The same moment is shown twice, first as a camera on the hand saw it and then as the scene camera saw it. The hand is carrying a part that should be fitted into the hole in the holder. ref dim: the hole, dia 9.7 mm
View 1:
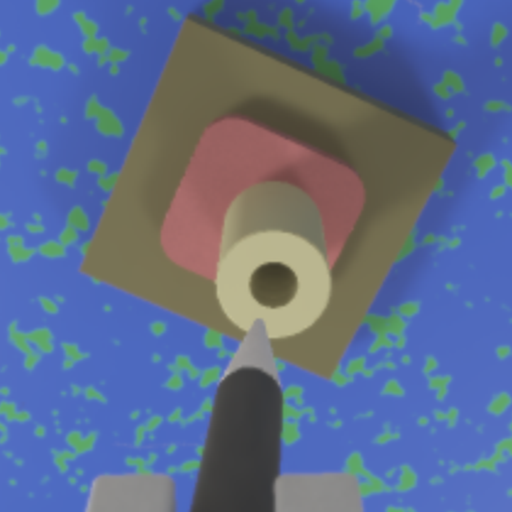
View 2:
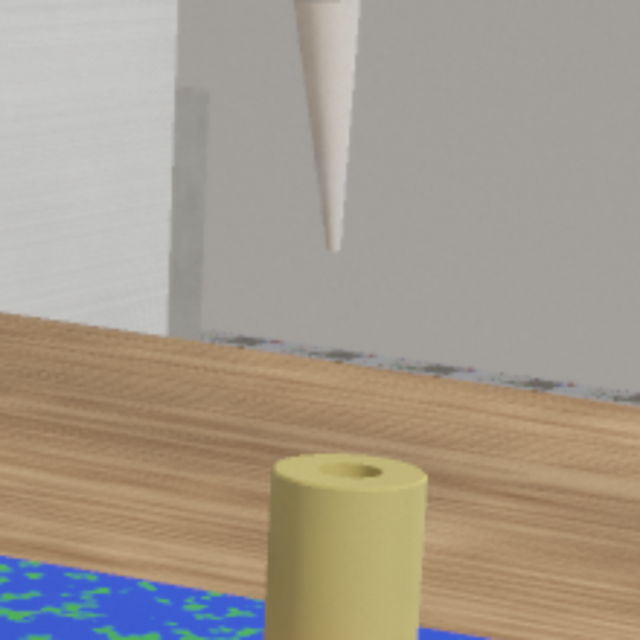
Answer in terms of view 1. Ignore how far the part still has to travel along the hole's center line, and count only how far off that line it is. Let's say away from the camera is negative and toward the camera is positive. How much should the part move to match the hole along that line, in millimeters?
-5 mm
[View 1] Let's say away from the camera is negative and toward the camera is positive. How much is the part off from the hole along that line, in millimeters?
+5 mm
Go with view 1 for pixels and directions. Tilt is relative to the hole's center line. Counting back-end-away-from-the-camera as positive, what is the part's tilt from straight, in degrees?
-5.2 degrees
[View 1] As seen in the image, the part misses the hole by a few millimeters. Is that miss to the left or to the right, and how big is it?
To the left, 3 mm
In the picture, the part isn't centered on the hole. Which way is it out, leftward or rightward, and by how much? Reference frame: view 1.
Leftward, 3 mm
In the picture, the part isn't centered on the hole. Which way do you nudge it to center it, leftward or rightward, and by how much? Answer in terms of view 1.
Rightward, 3 mm
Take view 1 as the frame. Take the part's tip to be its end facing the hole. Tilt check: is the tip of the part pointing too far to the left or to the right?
right
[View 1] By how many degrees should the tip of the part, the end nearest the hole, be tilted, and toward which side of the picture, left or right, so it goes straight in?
1.7° to the left
